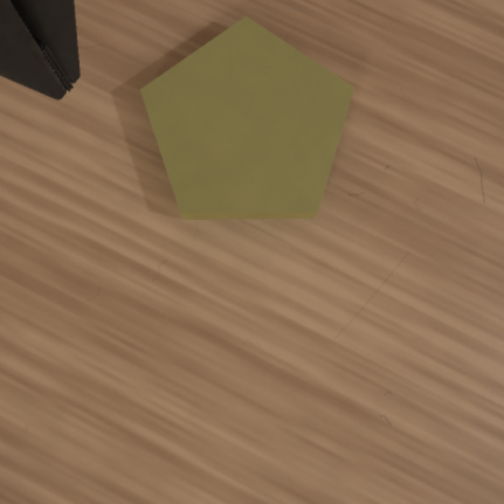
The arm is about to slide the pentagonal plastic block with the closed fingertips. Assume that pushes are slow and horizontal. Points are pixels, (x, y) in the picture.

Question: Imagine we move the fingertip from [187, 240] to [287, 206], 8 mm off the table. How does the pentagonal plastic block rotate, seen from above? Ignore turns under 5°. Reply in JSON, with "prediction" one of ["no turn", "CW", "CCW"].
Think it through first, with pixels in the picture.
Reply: In the picture, it goes mostly right.
The center of mass is at [247, 127].
The push's line passes below the center of mass.
Pushing right, below the center of mass, turns it counterclockwise.
Answer: {"prediction": "CCW"}
